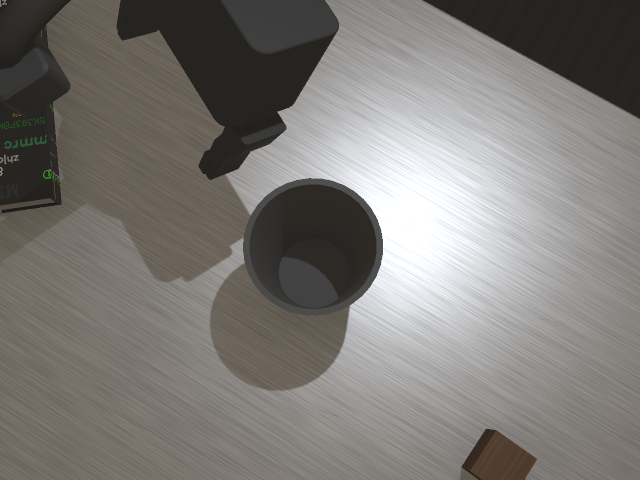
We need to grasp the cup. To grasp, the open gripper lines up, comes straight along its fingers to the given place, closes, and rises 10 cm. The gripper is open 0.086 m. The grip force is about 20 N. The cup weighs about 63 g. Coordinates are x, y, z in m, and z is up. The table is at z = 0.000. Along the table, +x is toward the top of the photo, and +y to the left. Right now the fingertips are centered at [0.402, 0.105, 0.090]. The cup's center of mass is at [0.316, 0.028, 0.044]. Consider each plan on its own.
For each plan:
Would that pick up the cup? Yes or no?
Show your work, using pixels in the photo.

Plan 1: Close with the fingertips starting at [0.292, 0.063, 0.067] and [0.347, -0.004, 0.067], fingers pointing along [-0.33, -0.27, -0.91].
Open fingertips: [251, 296] and [368, 202]
Their height above the table: 0.067 m
Way in: clear.
The fingers overlap it by 0.031 m from their tips.
Width at the pads: 0.072 m
Once gripped, the pads press on it about 10° from head-on.
Weight: about 63 g
Center of mass: [313, 261]
The pads can hold that.
Answer: Yes

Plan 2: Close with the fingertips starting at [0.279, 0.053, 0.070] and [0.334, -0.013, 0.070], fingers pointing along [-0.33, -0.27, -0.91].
Open fingertips: [267, 319] and [385, 223]
Their height above the table: 0.070 m
Way in: clear.
The fingers overlap it by 0.028 m from their tips.
Width at the pads: 0.072 m
Once gripped, the pads press on it head-on.
Weight: about 63 g
Center of mass: [313, 261]
The pads can hold that.
Answer: Yes

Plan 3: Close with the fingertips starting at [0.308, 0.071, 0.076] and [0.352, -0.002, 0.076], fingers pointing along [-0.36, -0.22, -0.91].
Open fingertips: [235, 266] and [367, 189]
Their height above the table: 0.076 m
Way in: clear.
The fingers overlap it by 0.022 m from their tips.
Width at the pads: 0.070 m
Once gripped, the pads press on it about 5° from head-on.
Weight: about 63 g
Center of mass: [313, 261]
The pads can hold that.
Answer: Yes

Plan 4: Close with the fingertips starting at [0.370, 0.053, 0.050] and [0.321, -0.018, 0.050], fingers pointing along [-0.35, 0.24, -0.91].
Open fingertips: [272, 172] and [391, 252]
Their height above the table: 0.050 m
Way in: clear.
The fingers overlap it by 0.040 m from their tips.
They meet a corner or a slope.
That's too steep for friction to hold.
Answer: No

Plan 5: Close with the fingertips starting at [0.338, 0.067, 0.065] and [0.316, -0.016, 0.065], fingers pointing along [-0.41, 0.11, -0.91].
Open fingertips: [245, 217] and [389, 255]
Their height above the table: 0.065 m
Way in: clear.
The fingers overlap it by 0.034 m from their tips.
Width at the pads: 0.070 m
Once gripped, the pads press on it about 15° from head-on.
Weight: about 63 g
Center of mass: [313, 261]
The pads can hold that.
Answer: Yes

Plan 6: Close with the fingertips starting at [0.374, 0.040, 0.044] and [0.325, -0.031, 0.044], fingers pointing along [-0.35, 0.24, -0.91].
Open fingertips: [294, 168] and [411, 248]
Their height above the table: 0.044 m
Way in: clear.
The fingers overlap it by 0.002 m from their tips.
They meet a corner or a slope.
That's too steep for friction to hold.
Answer: No

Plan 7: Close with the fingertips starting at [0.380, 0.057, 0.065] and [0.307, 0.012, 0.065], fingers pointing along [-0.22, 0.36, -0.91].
Open fingertips: [264, 148] and [342, 271]
Their height above the table: 0.065 m
Way in: a finger hits the cup at [381, 241].
Answer: No

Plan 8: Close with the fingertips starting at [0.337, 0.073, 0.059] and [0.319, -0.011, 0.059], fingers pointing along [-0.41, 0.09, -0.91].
Open fingertips: [236, 221] and [381, 252]
Their height above the table: 0.059 m
Way in: clear.
The fingers overlap it by 0.040 m from their tips.
Width at the pads: 0.068 m
Once gripped, the pads press on it about 10° from head-on.
Weight: about 63 g
Center of mass: [313, 261]
The pads can hold that.
Answer: Yes
